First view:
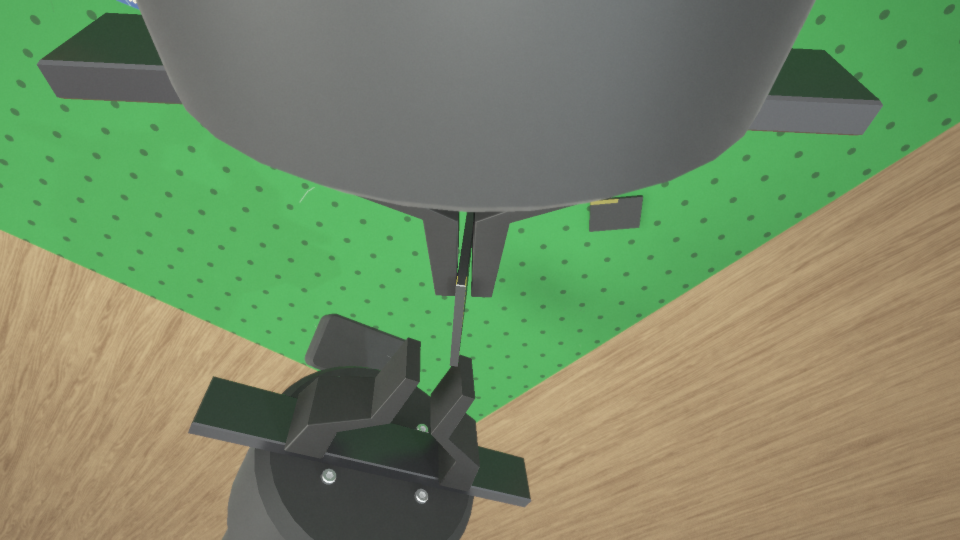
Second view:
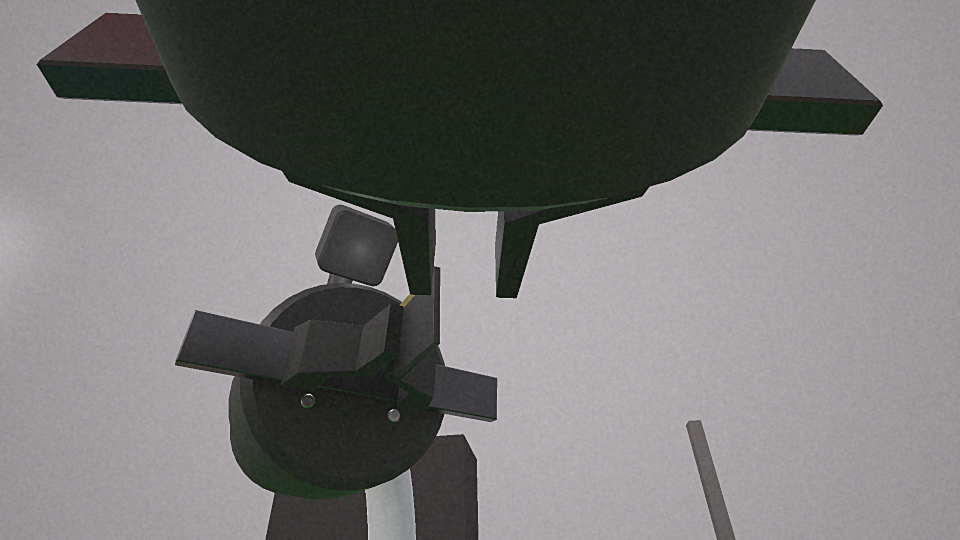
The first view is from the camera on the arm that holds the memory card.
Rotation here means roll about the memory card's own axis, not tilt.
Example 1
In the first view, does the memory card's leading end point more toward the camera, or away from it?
Away
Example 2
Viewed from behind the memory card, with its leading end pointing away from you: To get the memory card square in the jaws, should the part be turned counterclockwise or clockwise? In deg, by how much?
4° counterclockwise
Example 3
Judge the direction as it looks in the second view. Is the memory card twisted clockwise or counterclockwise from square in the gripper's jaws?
Counterclockwise
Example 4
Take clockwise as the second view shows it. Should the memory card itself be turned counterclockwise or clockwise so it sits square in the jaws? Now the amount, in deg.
4° clockwise
